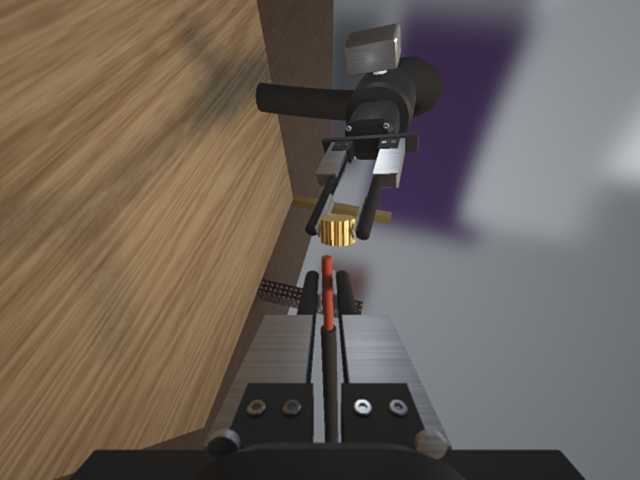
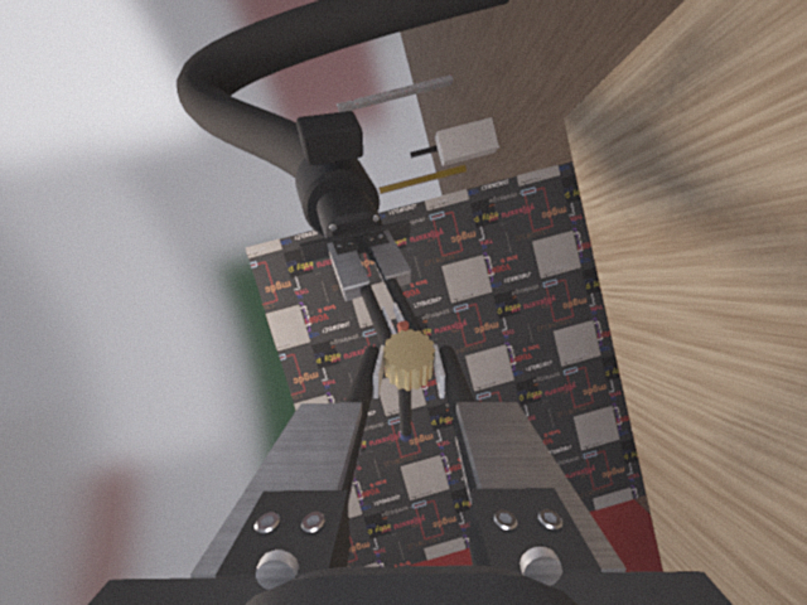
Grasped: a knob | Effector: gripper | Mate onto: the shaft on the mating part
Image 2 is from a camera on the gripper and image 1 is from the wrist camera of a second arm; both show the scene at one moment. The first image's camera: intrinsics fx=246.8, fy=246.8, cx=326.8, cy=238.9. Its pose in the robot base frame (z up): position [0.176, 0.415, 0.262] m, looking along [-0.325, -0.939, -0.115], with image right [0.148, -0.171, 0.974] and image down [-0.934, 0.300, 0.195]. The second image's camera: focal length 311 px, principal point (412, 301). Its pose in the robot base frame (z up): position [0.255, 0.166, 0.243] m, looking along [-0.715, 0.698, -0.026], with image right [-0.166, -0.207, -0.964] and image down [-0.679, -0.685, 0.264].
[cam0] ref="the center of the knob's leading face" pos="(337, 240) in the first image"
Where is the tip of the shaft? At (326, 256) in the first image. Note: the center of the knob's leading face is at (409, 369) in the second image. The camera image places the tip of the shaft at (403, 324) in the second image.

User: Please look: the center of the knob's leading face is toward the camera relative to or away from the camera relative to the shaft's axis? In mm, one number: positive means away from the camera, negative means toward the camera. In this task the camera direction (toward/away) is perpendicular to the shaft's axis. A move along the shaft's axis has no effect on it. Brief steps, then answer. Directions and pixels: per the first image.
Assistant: The first image: leading end at (337, 240), shaft at (326, 256)
The second image: leading end at (409, 369), shaft at (403, 324)
Let g be the gap along the axis, d the offset away from the first image's camera, and s the offset to the right in the first image
s ≈ 7.4 mm
In the first image it looks 10.9 mm out along the axis: 0.93 g + 0.37 d - 0.01 s = 10.9
In the second image it looks -22.7 mm out along the axis: 0.66 g - 0.71 d - 0.24 s = -22.7
Solving: g = 0.1 mm, d = 29.5 mm
Final answer: 29.5

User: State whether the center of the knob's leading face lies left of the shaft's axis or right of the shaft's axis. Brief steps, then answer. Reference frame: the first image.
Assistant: Leading end at (337, 240), shaft at (326, 256)
Gap along the axis ≈ 0.1 mm
Pushed straight on, it lands at (337, 240)
Its miss has a component of 11.6 px right
Scale that way ≈ 1.56 px/mm
Offset = 11.6 / 1.56 = 7.4 mm
Final answer: right

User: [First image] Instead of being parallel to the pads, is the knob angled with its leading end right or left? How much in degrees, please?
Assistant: 0 degrees
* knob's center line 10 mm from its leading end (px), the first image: (337, 226)
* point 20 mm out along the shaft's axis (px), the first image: (325, 223)
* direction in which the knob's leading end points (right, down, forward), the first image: [0.03, 0.95, 0.30]
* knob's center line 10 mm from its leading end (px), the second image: (409, 357)
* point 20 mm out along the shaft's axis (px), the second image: (402, 298)
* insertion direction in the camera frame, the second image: [-0.01, 0.71, 0.70]
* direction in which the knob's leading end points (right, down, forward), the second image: [-0.01, 0.71, 0.70]
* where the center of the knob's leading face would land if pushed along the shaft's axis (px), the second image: (409, 369)

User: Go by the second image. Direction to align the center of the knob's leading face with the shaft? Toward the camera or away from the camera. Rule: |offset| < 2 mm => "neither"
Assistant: away

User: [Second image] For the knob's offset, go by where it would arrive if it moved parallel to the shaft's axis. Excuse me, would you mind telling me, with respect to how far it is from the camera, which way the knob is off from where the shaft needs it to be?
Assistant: Too near the camera
